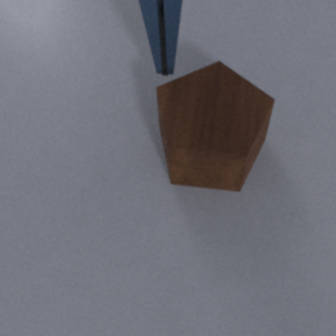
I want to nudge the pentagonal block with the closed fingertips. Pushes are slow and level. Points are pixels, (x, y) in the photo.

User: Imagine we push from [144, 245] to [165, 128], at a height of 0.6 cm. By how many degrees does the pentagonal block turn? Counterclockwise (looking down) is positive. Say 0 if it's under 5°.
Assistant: -44
